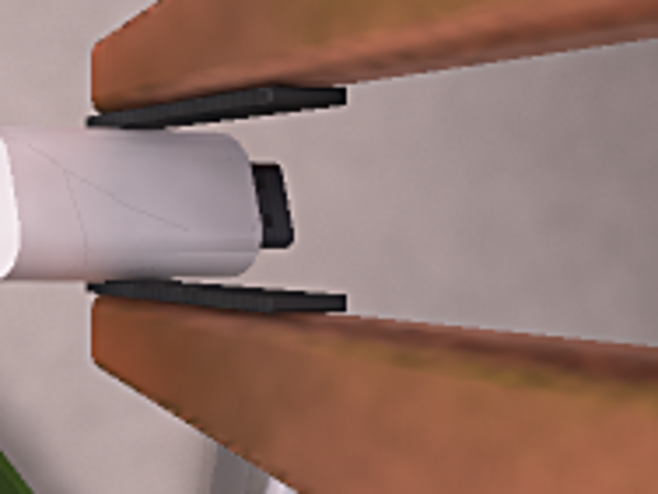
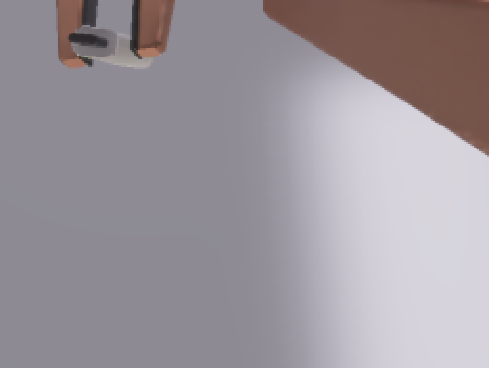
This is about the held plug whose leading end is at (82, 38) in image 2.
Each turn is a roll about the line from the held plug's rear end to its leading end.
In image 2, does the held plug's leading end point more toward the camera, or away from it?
toward
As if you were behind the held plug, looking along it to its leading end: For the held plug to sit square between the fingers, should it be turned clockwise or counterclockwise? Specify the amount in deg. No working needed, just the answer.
clockwise, 14.1°
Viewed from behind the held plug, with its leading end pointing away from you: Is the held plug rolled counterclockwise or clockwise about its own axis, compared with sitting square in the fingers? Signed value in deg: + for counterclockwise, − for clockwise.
14.1
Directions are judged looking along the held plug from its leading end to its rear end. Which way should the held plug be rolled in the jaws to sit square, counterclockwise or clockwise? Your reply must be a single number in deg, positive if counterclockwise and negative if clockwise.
14.1
